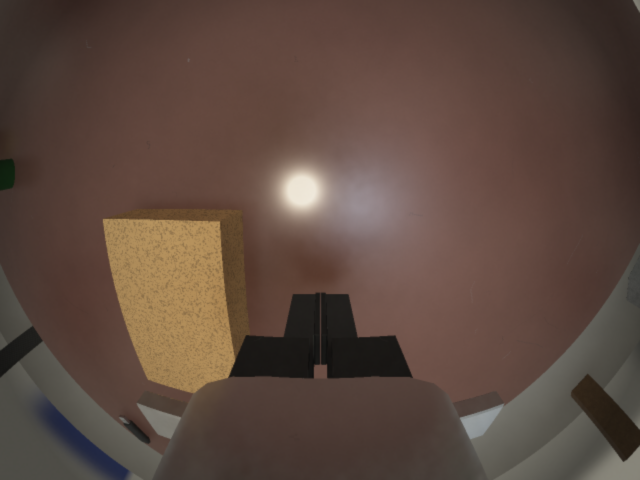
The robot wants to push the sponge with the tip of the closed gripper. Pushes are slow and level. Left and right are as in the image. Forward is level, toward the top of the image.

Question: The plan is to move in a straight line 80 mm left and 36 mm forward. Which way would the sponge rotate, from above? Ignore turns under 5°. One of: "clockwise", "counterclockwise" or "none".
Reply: counterclockwise

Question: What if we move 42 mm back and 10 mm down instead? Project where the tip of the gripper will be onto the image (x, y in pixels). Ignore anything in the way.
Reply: (320, 357)

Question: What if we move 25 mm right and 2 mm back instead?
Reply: (372, 309)
